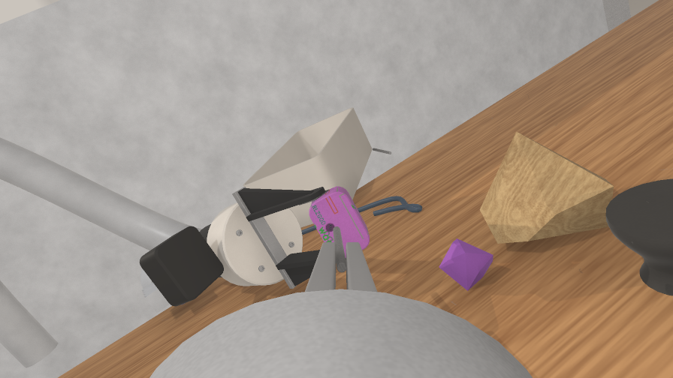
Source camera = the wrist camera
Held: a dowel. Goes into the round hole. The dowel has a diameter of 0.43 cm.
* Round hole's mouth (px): (330, 227)
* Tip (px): (336, 229)
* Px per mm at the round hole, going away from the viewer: 1.6
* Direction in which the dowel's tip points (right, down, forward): [-0.05, -0.16, 0.99]
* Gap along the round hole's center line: 11 mm
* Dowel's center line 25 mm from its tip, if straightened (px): (336, 243)
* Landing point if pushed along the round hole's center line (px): (336, 224)
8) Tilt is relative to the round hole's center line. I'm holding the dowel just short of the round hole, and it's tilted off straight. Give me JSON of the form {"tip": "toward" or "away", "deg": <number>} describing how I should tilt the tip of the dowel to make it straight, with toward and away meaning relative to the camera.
{"tip": "toward", "deg": 3}
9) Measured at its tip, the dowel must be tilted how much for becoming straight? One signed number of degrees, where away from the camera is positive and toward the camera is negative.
-3°
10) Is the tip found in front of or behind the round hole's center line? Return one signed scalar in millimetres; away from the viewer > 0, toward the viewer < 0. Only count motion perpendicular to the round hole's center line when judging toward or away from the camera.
-3
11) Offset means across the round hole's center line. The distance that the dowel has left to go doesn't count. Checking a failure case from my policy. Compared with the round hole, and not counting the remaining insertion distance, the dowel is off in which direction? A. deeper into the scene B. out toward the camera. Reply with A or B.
B
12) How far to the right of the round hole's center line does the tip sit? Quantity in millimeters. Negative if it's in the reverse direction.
4
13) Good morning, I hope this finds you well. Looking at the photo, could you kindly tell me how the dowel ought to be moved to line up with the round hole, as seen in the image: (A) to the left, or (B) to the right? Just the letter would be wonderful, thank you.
A
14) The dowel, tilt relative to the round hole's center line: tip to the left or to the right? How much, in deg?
2 degrees left
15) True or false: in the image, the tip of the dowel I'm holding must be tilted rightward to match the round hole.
True
